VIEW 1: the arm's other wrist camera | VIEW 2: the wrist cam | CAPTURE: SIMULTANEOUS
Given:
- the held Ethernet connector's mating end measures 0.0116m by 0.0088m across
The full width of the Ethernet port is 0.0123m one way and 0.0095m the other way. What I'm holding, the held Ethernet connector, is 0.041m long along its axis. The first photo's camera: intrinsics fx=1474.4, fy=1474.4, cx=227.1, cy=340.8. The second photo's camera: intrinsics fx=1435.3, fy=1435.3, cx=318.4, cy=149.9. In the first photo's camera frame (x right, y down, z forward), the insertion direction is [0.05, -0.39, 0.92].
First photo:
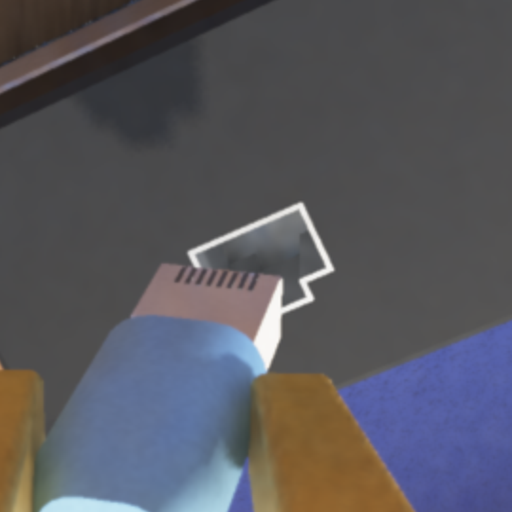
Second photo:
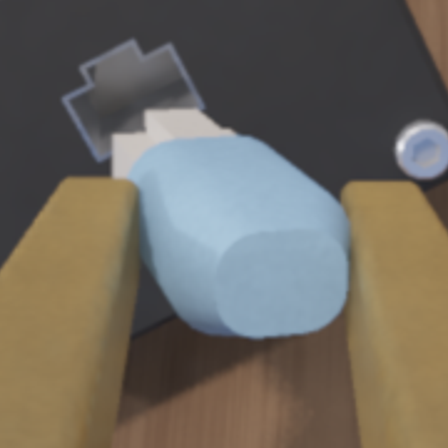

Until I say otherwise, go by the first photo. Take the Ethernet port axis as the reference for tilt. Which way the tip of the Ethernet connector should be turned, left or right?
It should be turned to the left.
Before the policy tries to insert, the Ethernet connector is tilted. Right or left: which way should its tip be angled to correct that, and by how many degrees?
Left, 9 degrees
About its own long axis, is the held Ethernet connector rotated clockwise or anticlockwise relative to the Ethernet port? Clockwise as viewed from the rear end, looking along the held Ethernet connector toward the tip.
Clockwise
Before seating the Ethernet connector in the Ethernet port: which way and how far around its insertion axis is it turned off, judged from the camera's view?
clockwise 27°
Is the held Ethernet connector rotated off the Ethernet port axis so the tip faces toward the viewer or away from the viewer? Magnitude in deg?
6° toward
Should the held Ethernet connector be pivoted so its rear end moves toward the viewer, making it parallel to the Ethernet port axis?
Yes
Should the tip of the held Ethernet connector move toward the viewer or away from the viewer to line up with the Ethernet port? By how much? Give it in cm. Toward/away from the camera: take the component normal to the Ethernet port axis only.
0.2 cm away
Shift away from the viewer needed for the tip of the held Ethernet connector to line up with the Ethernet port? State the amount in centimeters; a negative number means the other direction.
0.2
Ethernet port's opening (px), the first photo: (260, 261)
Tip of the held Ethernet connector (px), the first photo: (221, 299)
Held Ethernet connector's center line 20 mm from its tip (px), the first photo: (171, 403)
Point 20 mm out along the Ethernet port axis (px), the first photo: (254, 333)
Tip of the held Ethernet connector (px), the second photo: (171, 164)
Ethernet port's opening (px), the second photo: (133, 103)
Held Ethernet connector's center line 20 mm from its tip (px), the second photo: (217, 213)
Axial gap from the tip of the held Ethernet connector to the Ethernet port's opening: 1.6 cm
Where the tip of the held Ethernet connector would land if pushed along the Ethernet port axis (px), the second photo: (165, 118)
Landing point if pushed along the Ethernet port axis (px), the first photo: (229, 243)
